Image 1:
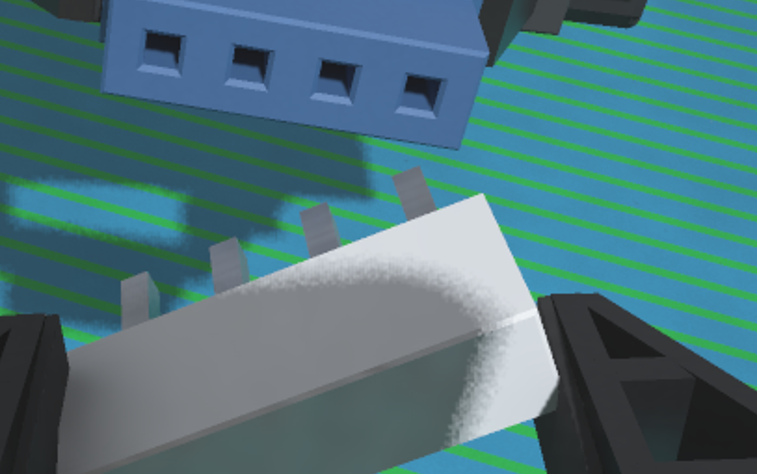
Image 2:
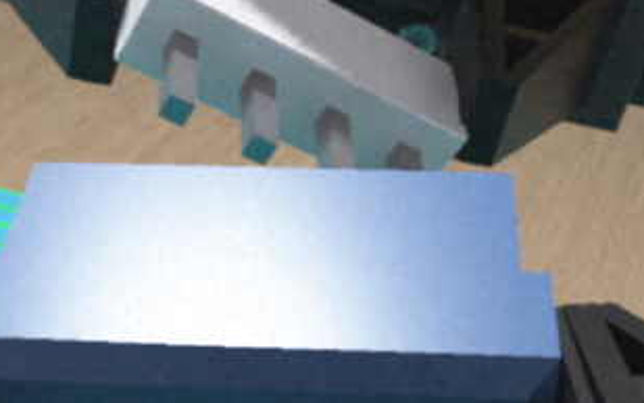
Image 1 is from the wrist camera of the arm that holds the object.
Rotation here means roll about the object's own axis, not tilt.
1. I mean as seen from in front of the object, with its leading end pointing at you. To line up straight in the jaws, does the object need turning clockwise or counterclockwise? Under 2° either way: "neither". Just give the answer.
Counterclockwise
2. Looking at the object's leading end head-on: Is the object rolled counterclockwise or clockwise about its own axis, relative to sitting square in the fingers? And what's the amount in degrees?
Clockwise, 19°
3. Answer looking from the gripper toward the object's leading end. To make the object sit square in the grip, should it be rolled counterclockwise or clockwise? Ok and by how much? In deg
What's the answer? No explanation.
Clockwise, 19°
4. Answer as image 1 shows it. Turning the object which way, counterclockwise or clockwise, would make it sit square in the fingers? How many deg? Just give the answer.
Clockwise, 19°
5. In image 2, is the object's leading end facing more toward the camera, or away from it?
Toward
